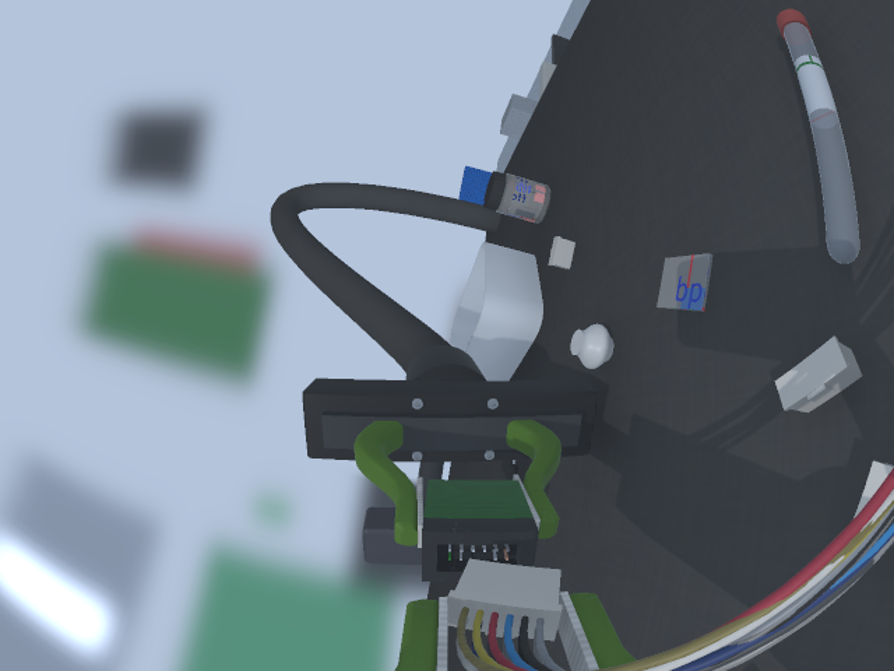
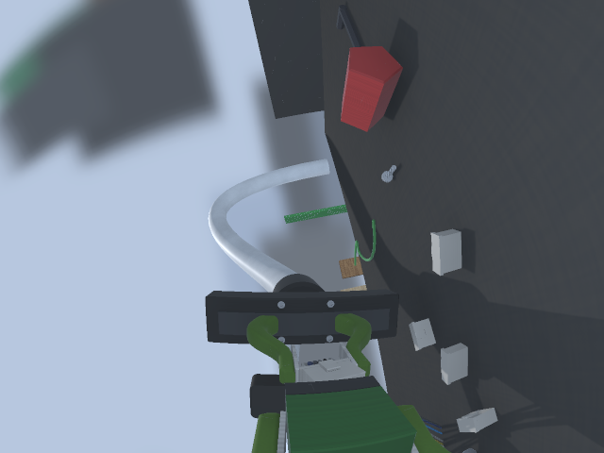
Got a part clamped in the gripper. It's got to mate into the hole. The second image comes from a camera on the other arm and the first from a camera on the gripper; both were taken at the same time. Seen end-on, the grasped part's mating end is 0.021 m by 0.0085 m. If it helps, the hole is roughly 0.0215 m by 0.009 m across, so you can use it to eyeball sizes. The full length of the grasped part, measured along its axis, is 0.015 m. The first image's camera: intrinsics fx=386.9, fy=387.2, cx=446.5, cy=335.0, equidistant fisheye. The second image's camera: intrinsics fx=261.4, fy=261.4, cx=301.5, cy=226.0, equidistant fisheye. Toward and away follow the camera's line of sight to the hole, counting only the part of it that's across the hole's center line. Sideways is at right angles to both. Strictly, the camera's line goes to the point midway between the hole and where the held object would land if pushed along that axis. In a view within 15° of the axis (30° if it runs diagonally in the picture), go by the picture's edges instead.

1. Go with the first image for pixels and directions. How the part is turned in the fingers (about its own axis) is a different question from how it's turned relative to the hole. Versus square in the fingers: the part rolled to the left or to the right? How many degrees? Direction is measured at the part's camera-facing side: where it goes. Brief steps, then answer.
Across its leading end, its midline runs from (469,571) to (558,582)
Square in the fingers, that would run from (469,571) to (558,582)
So it's rolled about 0°
Final answer: 0°

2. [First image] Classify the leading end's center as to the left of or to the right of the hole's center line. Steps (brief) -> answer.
Leading end at (513,578), hole at (479,558)
Gap along the axis ≈ 10.8 mm
Pushed straight in, it lands at (507,552)
Its miss has a component of 28.8 px to the right
Scale that way ≈ 3.94 px/mm
Offset = 28.8 / 3.94 = 7.3 mm
Final answer: Right

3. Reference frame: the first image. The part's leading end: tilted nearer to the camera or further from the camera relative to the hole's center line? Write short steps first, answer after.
Leading end at (513,578)
10 mm back along its center line: (506,605)
If it were straight, that would be at (519,605)
The difference has a component of 2.0 px nearer to the camera
At about 3.15 px/mm, that's 2.0 / 3.15 = 0.6 mm
Its back end leans asin(0.6 / 10) = 3° that way, so its leading end points further from the camera
Final answer: Further

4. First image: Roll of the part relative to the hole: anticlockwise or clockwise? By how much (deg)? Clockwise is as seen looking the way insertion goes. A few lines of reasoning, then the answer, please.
Across its leading end, its midline runs from (469,571) to (558,582)
Matched to the hole, that would run from (469,571) to (558,582)
So it's rolled about 0°
Final answer: 0°

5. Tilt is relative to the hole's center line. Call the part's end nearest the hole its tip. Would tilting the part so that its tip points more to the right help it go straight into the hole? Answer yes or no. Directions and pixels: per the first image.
no

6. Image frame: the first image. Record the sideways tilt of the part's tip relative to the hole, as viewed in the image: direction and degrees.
Right, 16°

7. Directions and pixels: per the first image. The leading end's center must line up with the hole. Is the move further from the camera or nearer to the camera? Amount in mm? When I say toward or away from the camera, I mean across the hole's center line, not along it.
Further, 0.3 mm

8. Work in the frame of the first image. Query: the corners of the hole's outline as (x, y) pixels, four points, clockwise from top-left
(437,544), (522,543), (518,570), (436,571)

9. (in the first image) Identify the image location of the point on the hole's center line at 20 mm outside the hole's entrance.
(485,610)

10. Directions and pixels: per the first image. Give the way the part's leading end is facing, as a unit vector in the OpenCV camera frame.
[0.29, -0.04, 0.96]

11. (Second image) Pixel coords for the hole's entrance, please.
(329,400)

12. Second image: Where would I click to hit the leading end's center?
(342,387)

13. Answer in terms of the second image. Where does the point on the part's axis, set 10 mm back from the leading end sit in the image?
(329,376)

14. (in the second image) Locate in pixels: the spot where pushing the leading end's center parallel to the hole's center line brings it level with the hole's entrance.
(349,402)

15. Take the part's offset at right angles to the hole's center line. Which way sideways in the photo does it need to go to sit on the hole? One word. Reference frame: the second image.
left

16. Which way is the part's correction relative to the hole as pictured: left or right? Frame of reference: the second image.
Left
